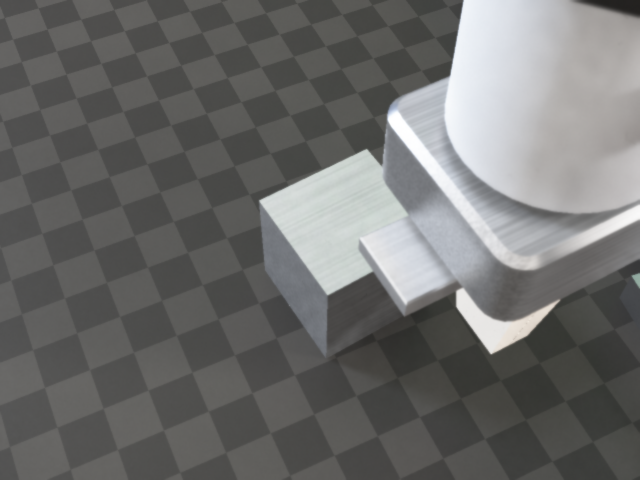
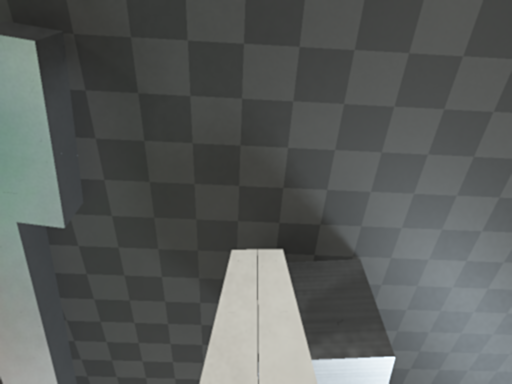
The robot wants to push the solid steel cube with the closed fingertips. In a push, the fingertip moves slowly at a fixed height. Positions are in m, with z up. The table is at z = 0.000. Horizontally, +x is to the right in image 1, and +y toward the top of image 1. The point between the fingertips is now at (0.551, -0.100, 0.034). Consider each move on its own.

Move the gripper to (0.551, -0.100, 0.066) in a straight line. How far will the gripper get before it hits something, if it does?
All the way

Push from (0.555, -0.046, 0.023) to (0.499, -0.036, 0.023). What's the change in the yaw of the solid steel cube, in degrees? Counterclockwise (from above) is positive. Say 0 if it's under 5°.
35

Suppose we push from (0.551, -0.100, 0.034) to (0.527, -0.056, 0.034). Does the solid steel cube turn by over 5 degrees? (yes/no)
yes

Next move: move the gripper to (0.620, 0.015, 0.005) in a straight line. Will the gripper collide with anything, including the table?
Yes

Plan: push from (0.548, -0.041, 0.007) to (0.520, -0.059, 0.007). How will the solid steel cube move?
It slides along with almost no turn.

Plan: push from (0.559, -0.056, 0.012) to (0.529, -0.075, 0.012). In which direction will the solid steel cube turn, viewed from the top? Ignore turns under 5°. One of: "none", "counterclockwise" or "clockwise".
clockwise

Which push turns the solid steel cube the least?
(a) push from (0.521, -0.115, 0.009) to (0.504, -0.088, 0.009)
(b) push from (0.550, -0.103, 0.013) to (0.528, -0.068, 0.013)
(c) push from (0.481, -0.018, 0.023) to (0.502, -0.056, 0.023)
(c)

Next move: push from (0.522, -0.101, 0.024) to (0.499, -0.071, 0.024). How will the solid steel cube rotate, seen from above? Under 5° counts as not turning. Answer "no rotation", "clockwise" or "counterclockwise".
clockwise

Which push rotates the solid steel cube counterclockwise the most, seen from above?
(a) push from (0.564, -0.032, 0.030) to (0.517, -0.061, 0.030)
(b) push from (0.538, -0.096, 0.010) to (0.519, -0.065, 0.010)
(b)

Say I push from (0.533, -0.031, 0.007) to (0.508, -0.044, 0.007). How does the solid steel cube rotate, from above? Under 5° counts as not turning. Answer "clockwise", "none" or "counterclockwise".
counterclockwise
